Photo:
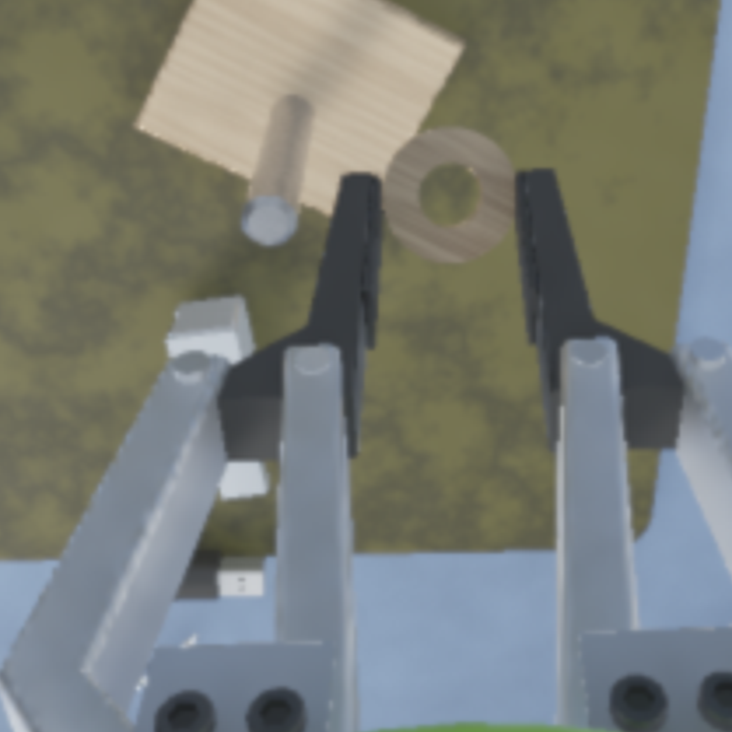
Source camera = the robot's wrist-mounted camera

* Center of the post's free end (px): (268, 223)
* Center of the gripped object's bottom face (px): (447, 193)
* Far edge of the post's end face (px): (267, 241)
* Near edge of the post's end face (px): (268, 206)
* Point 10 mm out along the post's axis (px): (262, 249)
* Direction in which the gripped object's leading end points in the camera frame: [-0.17, -0.05, 0.98]
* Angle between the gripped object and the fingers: 29.5°
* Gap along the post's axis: 15.5 mm
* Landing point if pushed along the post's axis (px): (443, 157)
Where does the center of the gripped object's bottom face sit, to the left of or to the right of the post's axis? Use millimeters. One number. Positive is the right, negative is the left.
30.9
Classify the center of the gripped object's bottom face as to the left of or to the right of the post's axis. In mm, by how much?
Right, 30.9 mm
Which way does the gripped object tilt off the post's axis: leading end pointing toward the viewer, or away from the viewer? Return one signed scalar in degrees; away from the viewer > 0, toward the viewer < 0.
20.7
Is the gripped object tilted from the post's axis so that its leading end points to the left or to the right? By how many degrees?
Left, 3.0°
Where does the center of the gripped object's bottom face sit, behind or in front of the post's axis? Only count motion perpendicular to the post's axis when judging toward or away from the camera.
In front
